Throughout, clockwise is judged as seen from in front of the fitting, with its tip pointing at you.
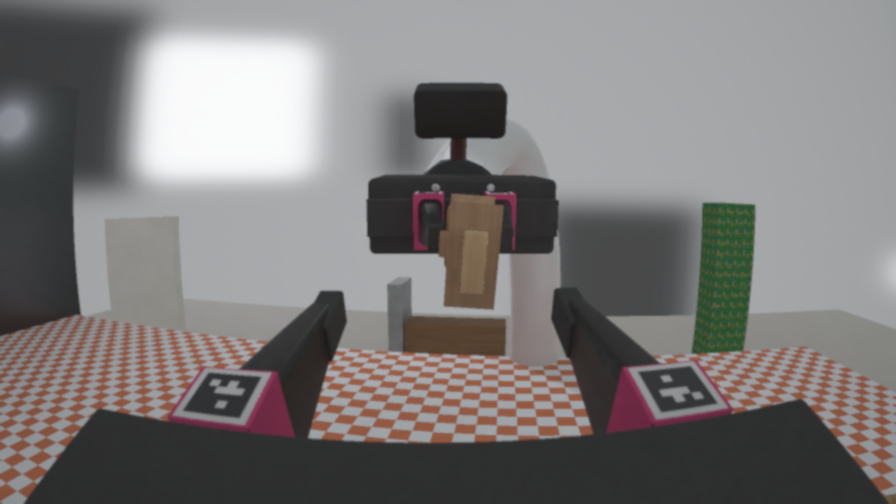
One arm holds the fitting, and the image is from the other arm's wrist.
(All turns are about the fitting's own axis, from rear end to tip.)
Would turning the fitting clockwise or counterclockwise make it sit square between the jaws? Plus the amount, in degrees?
Counterclockwise, 4°
